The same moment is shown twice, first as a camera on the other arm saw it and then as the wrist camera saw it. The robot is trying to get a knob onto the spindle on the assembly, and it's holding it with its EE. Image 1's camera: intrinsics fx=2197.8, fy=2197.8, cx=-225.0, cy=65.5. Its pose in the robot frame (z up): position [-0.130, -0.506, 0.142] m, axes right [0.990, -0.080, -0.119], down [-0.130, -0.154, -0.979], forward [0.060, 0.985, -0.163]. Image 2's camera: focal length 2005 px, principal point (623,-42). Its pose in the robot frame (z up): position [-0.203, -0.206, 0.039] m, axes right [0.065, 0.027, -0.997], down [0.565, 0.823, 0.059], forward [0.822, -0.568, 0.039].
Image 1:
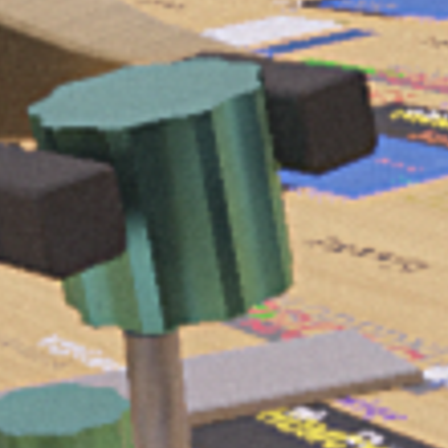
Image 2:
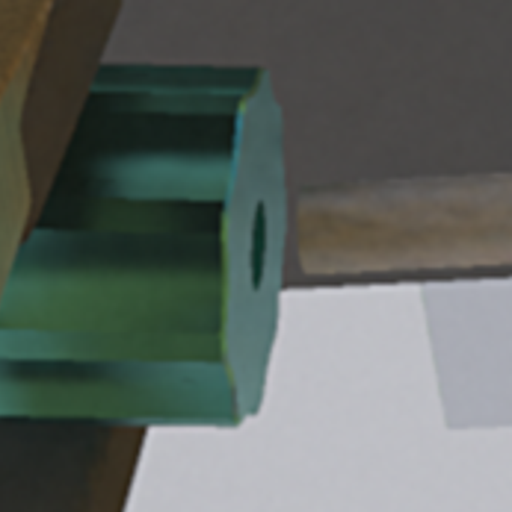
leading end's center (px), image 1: (180,290)
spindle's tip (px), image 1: (150,329)
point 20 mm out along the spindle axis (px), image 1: (134,156)
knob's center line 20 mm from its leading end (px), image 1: (150,119)
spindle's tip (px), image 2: (306,229)
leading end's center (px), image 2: (258,245)
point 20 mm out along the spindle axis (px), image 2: (26,244)
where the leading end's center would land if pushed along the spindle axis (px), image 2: (316,242)
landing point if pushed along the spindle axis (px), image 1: (184,326)
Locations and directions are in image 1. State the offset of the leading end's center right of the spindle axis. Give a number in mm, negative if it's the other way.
3.7
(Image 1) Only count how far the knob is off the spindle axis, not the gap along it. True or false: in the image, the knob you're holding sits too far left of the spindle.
False
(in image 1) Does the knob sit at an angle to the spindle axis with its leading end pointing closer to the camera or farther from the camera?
farther
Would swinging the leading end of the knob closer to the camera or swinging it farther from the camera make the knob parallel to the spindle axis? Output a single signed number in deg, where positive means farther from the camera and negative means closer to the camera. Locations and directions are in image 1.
-3
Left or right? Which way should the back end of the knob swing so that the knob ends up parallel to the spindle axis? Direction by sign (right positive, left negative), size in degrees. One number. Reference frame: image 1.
5
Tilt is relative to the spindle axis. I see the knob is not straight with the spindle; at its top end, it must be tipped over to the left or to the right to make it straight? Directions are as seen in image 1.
It must be tipped to the right.
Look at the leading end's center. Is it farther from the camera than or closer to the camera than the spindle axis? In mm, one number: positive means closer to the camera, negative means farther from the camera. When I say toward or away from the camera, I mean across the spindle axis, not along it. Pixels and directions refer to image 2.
-3.6
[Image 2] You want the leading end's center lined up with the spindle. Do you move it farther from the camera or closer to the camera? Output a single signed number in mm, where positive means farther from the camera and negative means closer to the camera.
-3.6
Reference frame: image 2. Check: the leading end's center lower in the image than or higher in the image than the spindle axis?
lower
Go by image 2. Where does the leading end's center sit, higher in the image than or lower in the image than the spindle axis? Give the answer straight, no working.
lower
